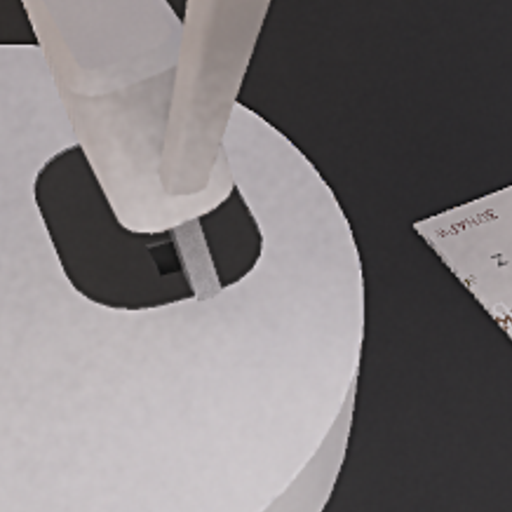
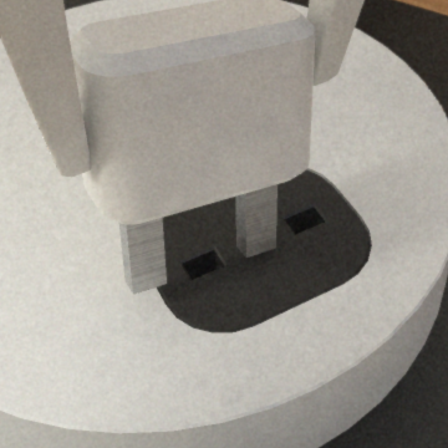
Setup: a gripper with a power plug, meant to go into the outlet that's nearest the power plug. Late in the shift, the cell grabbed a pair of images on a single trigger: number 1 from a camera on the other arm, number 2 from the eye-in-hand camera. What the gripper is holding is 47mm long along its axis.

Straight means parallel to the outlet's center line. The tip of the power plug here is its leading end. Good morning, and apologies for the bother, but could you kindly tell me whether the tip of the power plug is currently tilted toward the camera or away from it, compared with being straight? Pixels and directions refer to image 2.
Toward
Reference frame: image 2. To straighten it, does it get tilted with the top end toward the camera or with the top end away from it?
Top toward
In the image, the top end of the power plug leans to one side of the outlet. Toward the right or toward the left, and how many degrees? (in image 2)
Toward the right, 3°
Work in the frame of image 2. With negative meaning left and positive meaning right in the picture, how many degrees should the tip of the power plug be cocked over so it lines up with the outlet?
3°
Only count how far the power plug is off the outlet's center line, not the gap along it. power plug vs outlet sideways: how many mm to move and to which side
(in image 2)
10.1 mm, right
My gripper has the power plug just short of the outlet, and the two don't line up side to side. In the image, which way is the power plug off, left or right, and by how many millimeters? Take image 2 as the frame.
Left, 10.1 mm
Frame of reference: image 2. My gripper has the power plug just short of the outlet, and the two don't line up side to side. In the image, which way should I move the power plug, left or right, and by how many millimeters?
Right, 10.1 mm
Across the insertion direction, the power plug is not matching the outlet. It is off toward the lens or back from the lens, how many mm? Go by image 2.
Toward the lens, 6.9 mm.
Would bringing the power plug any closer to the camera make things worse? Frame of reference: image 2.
Yes
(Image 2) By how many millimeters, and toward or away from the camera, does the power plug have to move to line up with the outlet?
6.9 mm away from the camera.
